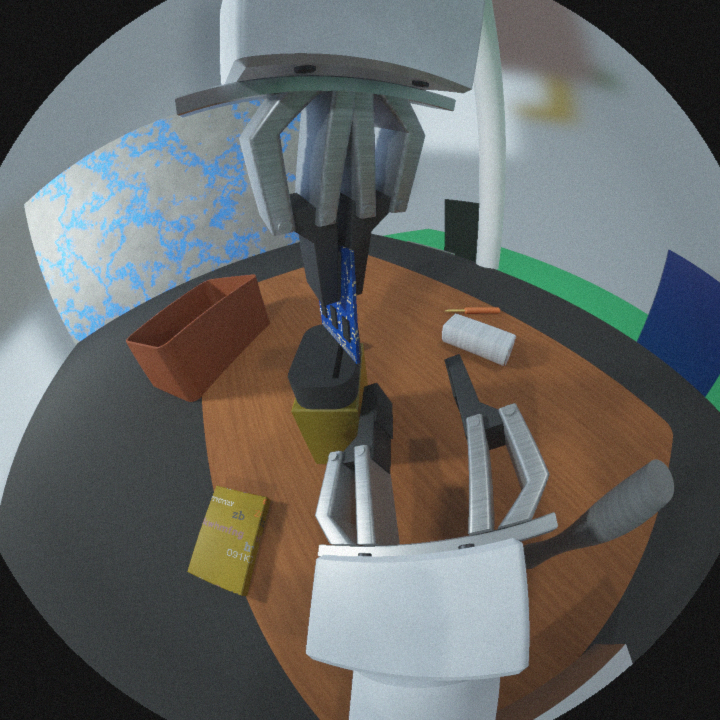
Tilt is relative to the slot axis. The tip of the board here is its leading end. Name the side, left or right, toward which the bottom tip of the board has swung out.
left
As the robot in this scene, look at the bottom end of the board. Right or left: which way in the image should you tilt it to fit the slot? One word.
right
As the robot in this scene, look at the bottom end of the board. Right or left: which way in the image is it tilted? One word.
left
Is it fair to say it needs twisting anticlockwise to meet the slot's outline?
No
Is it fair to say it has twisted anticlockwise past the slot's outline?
Yes
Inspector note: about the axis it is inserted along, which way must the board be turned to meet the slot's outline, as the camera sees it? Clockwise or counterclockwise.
clockwise
